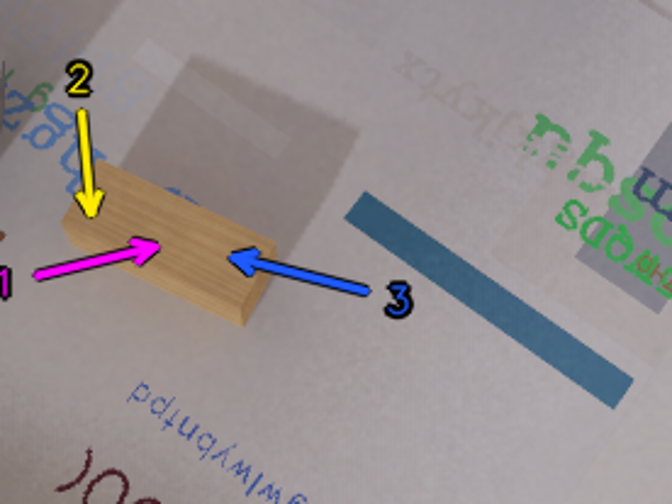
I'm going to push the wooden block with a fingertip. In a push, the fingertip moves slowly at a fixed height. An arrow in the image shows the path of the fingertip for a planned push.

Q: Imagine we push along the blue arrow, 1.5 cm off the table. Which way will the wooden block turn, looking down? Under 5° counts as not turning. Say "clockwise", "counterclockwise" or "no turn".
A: no turn
